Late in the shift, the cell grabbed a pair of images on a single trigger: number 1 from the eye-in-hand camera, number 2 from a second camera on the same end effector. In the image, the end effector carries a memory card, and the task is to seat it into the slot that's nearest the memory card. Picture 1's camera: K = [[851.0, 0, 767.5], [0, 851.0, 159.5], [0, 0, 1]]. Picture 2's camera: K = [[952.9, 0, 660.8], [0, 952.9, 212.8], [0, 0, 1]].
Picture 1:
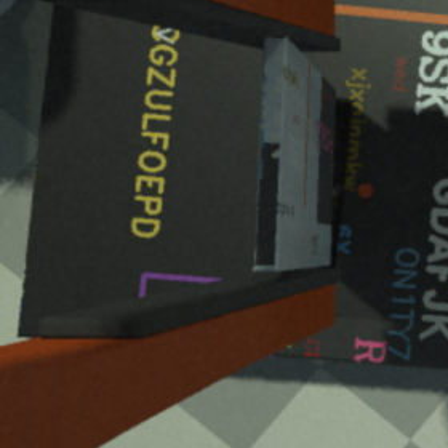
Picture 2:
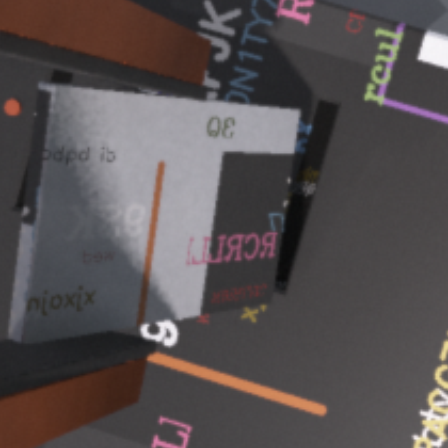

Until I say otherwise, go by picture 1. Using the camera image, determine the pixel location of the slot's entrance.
(332, 187)
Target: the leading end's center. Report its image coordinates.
(324, 176)
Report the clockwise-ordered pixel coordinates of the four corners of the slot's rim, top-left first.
(332, 100), (351, 102), (333, 275), (314, 273)
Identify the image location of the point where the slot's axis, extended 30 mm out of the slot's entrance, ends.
(204, 192)
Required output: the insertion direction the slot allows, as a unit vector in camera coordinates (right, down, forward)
[-0.06, 0.02, 1.00]
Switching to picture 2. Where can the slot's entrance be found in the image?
(300, 194)
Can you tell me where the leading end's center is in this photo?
(279, 206)
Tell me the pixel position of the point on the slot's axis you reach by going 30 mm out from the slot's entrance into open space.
(162, 190)
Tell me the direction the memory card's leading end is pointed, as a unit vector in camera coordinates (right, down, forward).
[0.33, -0.03, 0.94]
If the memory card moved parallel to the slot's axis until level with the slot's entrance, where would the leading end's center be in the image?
(293, 206)
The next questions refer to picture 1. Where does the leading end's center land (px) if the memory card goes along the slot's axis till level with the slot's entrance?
(337, 176)
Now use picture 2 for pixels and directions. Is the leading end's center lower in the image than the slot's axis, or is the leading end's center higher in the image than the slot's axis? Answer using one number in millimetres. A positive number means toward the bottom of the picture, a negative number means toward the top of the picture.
+1.5
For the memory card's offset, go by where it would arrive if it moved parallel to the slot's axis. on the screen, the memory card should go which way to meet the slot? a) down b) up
b
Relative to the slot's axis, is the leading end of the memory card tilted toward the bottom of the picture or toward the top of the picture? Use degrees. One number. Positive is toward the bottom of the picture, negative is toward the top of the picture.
-1.8
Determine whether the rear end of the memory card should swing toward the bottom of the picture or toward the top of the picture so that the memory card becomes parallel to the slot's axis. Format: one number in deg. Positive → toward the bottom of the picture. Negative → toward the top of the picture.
-1.8
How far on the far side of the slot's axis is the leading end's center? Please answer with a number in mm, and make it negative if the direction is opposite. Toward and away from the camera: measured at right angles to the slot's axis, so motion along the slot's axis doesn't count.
+0.8
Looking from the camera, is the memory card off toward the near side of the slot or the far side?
Far side
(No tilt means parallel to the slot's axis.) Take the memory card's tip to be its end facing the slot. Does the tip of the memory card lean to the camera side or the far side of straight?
It leans to the camera side, by 16.0°.
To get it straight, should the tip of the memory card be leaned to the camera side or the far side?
Lean it 16.0° to the far side.
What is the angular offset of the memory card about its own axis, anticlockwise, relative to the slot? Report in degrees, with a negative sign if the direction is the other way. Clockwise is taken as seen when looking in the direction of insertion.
+5.1
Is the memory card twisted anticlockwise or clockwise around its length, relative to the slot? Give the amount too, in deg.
5.1° anticlockwise
